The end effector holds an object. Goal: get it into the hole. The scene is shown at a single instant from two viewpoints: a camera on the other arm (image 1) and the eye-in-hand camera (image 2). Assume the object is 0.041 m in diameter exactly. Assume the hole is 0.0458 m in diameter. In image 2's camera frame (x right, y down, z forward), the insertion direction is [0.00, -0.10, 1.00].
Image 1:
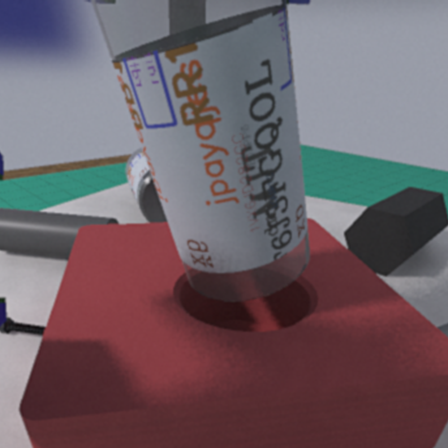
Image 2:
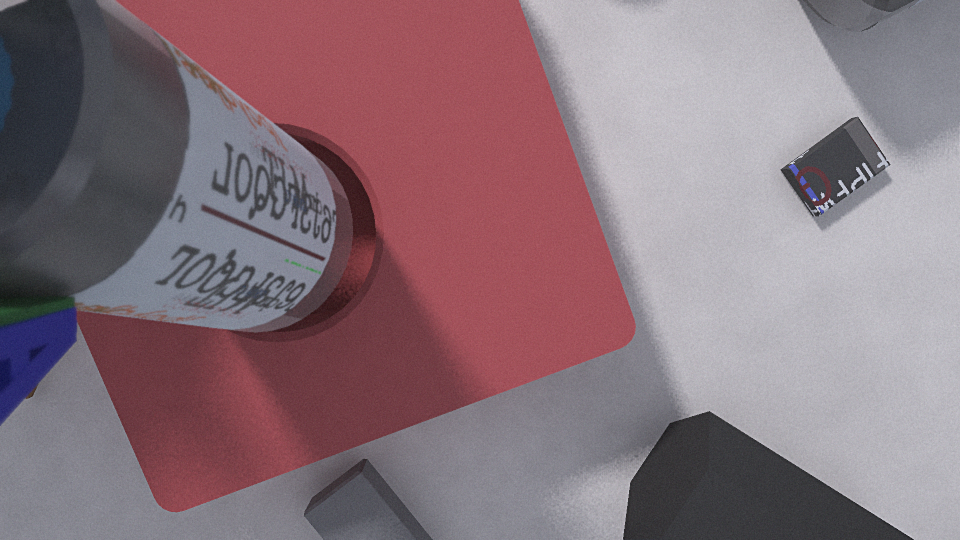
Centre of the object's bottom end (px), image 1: [248, 265]
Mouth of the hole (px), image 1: [245, 289]
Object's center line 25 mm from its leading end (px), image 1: [232, 195]
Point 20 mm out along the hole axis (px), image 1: [249, 235]
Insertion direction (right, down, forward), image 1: [-0.03, 0.84, 0.55]
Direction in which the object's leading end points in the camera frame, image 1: [0.24, 0.74, 0.63]
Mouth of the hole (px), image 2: [274, 234]
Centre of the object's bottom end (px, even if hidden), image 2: [264, 237]
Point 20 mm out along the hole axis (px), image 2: [246, 238]
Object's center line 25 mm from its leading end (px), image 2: [203, 211]
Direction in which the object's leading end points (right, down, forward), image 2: [0.16, 0.14, 0.98]
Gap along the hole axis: 9.0 mm
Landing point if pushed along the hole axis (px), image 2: [275, 235]
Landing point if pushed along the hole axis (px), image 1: [246, 289]

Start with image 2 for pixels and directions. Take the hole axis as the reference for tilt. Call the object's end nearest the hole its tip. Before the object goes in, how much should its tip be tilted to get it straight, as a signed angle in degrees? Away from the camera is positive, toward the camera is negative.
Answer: +7°

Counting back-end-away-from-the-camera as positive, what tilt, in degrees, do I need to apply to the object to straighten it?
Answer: -7 degrees

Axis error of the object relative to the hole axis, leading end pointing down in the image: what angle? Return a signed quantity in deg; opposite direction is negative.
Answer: 15

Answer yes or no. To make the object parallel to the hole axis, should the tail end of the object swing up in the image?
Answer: No

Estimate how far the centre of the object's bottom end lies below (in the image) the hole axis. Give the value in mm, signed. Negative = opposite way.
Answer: 0.4

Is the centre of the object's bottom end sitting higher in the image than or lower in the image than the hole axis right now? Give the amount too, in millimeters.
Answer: 0.4 mm lower

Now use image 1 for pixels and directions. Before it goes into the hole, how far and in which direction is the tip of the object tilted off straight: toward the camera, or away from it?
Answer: 9° away from the camera

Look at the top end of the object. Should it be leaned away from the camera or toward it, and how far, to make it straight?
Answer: Away from the camera, 9 degrees
